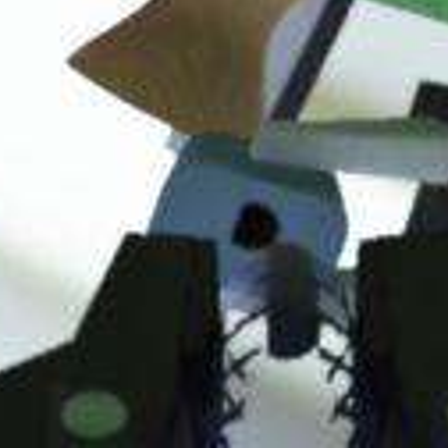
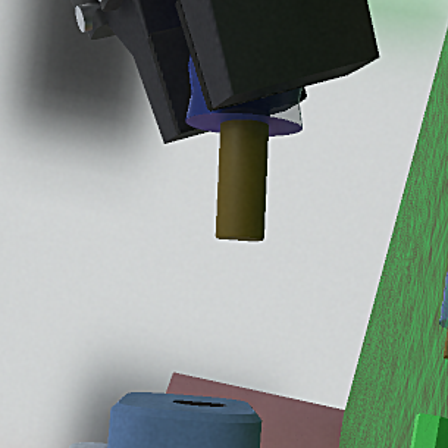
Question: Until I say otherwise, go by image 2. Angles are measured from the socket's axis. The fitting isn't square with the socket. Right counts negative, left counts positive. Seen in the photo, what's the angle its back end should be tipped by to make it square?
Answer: -2°
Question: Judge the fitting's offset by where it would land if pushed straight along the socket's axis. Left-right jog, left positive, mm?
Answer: 4.2 mm
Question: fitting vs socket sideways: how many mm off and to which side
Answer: 4.2 mm, right
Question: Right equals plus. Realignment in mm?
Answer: -4.2 mm
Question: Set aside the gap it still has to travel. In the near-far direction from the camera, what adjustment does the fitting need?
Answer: Move it farther from the camera.
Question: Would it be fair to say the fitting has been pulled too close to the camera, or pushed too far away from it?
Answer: pulled
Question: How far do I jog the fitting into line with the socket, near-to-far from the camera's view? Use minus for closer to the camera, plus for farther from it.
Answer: +3.4 mm
